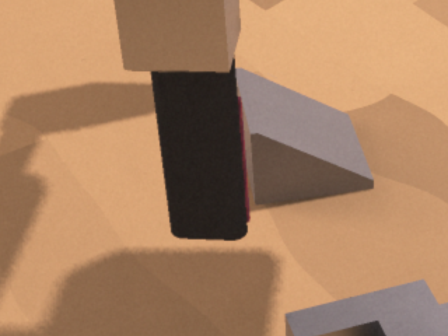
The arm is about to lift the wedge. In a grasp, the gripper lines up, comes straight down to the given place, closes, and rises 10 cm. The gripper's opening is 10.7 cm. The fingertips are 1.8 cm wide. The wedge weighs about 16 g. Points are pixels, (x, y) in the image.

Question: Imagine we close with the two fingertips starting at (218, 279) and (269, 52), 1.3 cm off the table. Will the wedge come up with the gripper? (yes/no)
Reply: yes
